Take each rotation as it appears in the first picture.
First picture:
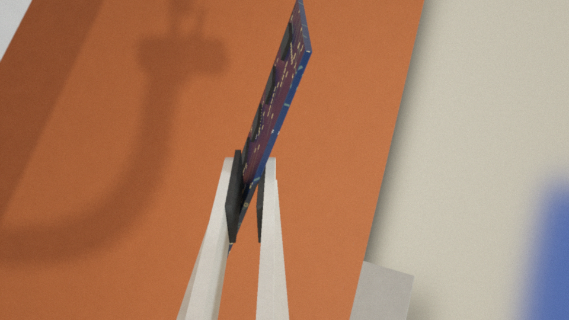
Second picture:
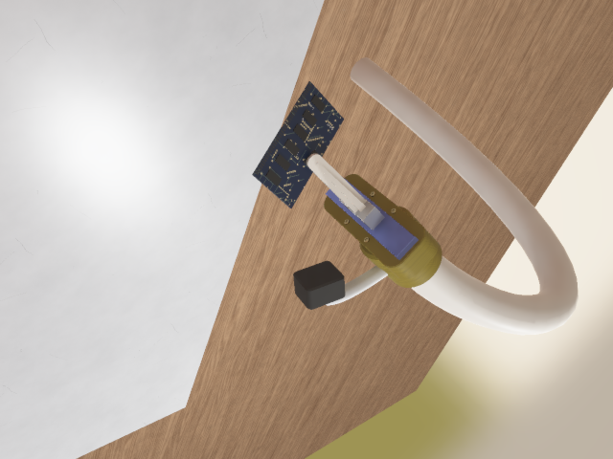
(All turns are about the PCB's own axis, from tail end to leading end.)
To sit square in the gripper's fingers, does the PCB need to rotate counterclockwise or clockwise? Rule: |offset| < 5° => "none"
counterclockwise
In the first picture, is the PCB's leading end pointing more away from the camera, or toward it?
away
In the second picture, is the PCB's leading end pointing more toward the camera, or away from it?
toward
